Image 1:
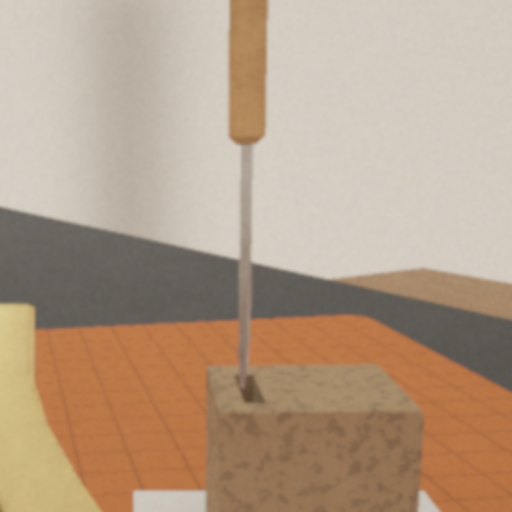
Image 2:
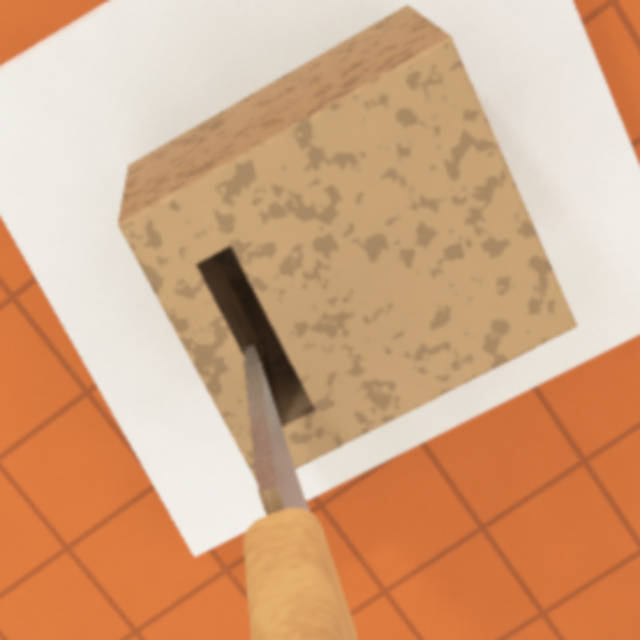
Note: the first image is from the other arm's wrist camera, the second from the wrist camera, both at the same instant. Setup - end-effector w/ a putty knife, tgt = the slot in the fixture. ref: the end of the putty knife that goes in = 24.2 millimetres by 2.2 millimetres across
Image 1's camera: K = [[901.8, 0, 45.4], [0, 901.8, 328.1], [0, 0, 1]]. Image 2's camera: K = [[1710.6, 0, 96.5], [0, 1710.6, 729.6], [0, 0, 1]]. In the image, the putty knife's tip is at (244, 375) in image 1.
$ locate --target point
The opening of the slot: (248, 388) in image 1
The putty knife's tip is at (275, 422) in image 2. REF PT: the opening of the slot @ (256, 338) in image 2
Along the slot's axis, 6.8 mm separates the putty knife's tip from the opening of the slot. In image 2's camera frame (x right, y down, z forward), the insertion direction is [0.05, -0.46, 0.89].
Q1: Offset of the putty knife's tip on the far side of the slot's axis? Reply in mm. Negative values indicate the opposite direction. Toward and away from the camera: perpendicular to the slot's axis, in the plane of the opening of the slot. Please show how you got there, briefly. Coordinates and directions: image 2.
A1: Image 2: leading end at (275, 422), slot at (256, 338)
Image 1: leading end at (244, 375), slot at (248, 388)
Let g be the gap along the axis, d the offset away from image 2's camera, and s the offset to the right in image 2
s ≈ 0.8 mm
In image 2 it looks 12.3 mm out along the axis: 0.25 g + 0.97 d - 0.01 s = 12.3
In image 1 it looks 3.4 mm out along the axis: 0.96 g - 0.28 d - 0.06 s = 3.4
Solving: g = 6.8 mm, d = 10.9 mm
=> +10.9

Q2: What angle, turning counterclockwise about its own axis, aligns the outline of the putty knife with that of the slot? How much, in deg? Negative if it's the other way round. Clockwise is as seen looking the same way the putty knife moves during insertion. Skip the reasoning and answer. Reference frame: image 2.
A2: +9
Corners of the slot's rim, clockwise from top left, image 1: (233, 374), (252, 374), (266, 403), (244, 403)
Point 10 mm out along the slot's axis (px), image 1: (249, 353)
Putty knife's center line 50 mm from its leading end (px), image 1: (246, 188)
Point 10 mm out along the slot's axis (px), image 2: (259, 356)
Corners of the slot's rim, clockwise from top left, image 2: (195, 264), (230, 244), (315, 410), (281, 428)
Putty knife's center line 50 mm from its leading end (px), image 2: (294, 547)
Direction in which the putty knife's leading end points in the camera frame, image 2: [0.05, -0.46, 0.89]
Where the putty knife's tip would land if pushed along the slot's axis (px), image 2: (272, 409)
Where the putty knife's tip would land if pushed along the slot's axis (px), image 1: (243, 399)
